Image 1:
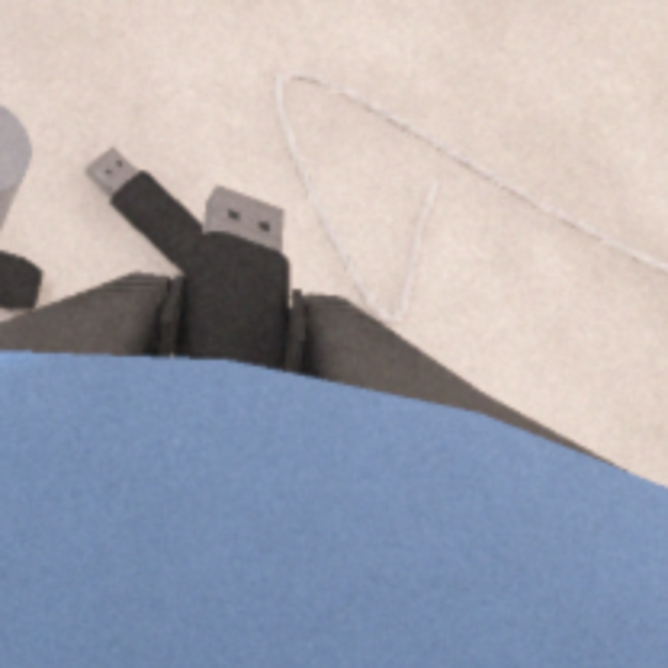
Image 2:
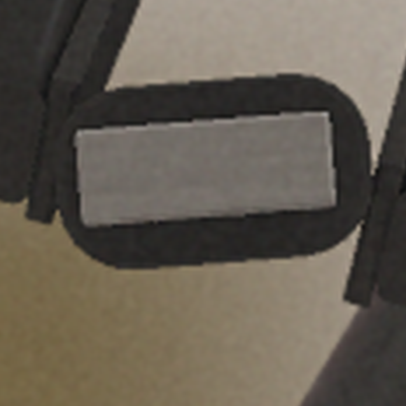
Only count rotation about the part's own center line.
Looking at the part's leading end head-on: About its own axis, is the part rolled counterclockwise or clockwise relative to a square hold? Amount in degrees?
Counterclockwise, 19.1°
